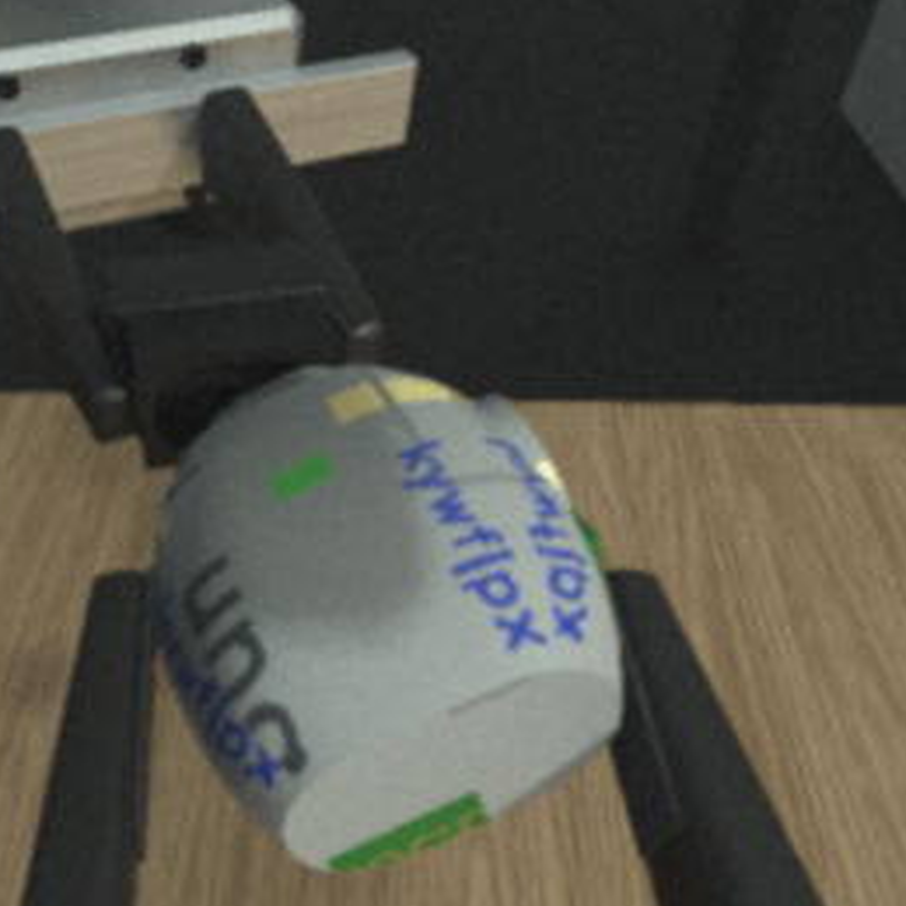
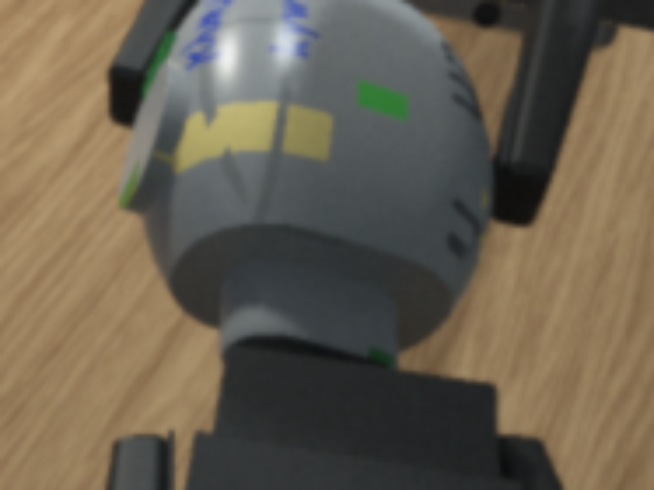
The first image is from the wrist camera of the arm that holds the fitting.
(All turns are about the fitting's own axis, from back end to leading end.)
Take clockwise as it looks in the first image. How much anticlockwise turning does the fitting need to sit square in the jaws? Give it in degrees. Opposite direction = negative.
-22

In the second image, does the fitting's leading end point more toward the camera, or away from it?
Toward

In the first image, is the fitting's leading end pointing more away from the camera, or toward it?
Away

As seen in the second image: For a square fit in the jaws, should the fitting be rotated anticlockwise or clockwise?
Anticlockwise

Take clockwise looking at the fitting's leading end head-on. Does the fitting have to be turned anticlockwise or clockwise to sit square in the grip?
Anticlockwise
